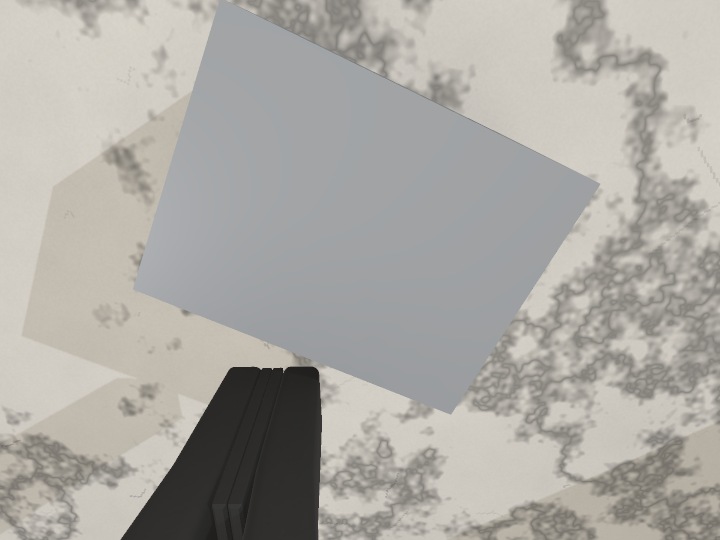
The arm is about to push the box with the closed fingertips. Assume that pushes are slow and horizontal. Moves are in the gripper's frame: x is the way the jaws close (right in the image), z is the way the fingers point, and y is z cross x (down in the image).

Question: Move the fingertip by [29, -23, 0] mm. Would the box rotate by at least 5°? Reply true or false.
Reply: true

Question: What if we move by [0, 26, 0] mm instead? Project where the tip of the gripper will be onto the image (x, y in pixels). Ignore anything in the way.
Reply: [284, 484]
